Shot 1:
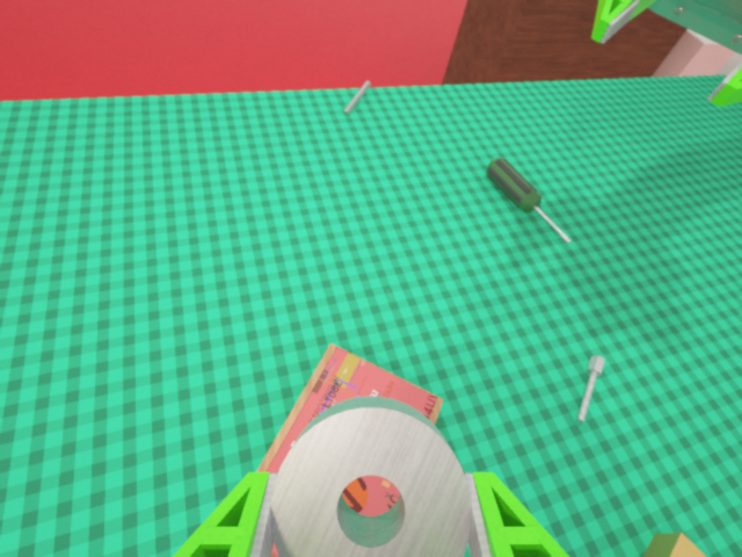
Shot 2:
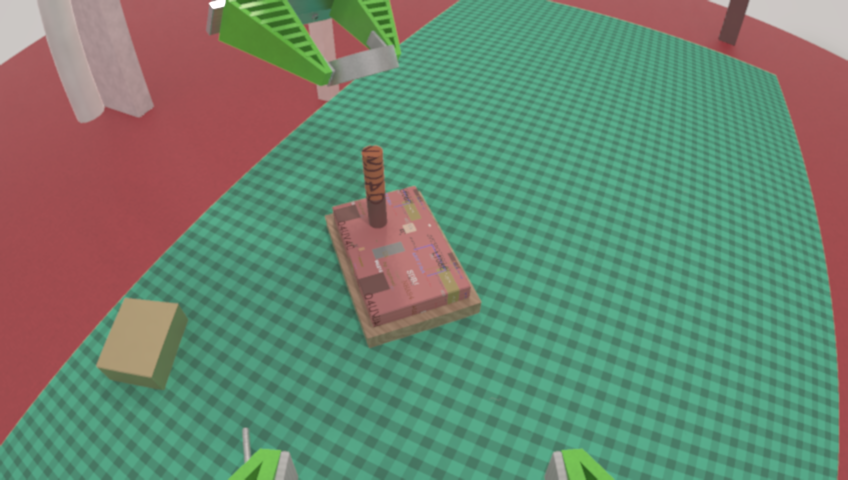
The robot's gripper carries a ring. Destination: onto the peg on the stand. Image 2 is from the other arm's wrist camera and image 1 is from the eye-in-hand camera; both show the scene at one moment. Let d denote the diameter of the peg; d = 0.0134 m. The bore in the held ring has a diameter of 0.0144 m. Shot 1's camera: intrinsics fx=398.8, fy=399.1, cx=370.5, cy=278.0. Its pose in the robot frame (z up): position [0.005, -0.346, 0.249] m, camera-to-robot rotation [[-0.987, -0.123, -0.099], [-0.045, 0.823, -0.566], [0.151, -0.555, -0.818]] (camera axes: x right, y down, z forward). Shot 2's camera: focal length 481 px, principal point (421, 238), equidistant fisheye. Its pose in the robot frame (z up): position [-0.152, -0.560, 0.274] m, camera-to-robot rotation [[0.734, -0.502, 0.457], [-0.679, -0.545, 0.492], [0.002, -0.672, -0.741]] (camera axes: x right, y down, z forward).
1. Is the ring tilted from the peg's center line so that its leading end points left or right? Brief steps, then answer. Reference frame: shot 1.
Leading end at (371, 485)
10 mm back along its center line: (371, 503)
If it were straight, that would be at (377, 479)
The difference has a component of 6.0 px left
At about 4.48 px/mm, that's 6.0 / 4.48 = 1.3 mm
Its back end leans asin(1.3 / 10) = 7° that way, so its leading end points right
So: Right
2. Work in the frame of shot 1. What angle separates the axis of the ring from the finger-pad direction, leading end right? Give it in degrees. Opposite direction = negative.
0
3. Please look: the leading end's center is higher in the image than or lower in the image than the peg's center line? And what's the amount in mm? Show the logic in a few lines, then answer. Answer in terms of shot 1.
Leading end at (371, 485), peg at (349, 494)
Gap along the axis ≈ 52.5 mm
Pushed straight on, it lands at (348, 504)
Its miss has a component of 10.6 px down in the image
Scale that way ≈ 3.23 px/mm
Offset = 10.6 / 3.23 = 3.3 mm
So: Lower, 3.3 mm
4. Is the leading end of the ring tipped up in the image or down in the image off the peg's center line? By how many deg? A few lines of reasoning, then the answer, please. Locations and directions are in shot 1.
Leading end at (371, 485)
10 mm back along its center line: (371, 503)
If it were straight, that would be at (377, 479)
The difference has a component of 24.1 px down in the image
At about 5.11 px/mm, that's 24.1 / 5.11 = 4.7 mm
Its back end leans asin(4.7 / 10) = 28° that way, so its leading end points up in the image
So: Up, 28°
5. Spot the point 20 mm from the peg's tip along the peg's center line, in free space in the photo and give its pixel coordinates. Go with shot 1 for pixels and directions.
(356, 486)
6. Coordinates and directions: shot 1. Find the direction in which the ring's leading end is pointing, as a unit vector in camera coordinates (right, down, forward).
[0.00, 0.10, 0.99]
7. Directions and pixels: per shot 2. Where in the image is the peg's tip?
(372, 151)
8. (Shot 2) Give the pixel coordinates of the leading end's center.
(363, 76)
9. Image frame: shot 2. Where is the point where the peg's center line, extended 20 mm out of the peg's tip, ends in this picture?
(370, 125)
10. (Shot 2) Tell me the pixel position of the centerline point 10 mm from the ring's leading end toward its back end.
(358, 60)
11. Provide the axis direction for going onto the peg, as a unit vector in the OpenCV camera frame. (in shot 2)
[0.00, 0.67, 0.74]
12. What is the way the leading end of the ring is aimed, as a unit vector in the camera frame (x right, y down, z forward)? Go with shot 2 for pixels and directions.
[0.24, 0.90, 0.36]
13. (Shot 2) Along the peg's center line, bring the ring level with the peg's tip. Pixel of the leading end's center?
(369, 149)
